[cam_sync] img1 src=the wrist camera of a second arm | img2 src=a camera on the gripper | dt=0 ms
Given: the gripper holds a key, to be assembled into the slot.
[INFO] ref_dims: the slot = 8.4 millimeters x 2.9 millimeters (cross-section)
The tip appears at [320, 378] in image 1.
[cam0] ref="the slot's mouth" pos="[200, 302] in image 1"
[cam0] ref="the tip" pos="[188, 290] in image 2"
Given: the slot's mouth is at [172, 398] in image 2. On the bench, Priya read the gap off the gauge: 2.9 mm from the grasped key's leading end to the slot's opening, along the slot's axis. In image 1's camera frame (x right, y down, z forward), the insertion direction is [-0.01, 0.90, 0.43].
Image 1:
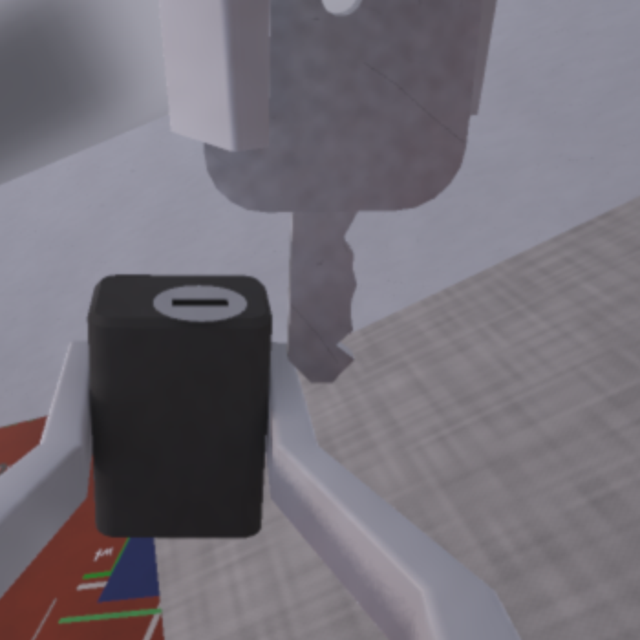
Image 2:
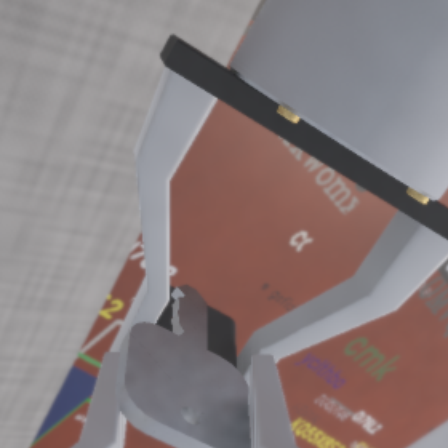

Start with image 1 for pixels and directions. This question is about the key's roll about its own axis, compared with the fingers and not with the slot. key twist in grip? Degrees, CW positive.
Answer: +31.5°
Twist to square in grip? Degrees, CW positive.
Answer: -31.5°
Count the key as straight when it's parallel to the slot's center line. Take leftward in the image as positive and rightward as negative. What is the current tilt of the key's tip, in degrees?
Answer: -1.5°
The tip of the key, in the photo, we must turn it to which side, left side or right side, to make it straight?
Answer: left
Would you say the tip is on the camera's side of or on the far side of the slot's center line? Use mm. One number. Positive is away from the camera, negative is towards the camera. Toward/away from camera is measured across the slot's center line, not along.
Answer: -28.9
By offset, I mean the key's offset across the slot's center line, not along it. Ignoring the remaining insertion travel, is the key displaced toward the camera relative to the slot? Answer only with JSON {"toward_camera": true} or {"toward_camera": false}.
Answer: {"toward_camera": true}
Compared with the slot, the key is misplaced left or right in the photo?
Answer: Right
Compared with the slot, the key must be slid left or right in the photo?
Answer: Left
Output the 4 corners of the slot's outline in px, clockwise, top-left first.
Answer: [172, 299], [227, 299], [228, 306], [171, 306]
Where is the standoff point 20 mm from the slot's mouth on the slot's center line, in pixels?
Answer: [202, 170]
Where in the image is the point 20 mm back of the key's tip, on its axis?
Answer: [328, 213]
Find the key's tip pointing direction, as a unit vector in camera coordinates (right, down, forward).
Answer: [0.02, 0.91, 0.42]
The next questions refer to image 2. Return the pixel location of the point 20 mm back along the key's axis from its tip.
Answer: [187, 346]
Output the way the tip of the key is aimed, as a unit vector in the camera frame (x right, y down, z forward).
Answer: [0.03, -0.63, 0.78]
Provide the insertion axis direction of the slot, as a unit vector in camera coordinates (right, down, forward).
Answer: [0.05, -0.61, 0.79]
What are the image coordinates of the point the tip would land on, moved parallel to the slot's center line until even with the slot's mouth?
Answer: [188, 284]
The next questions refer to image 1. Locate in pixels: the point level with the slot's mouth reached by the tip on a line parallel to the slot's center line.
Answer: [318, 399]
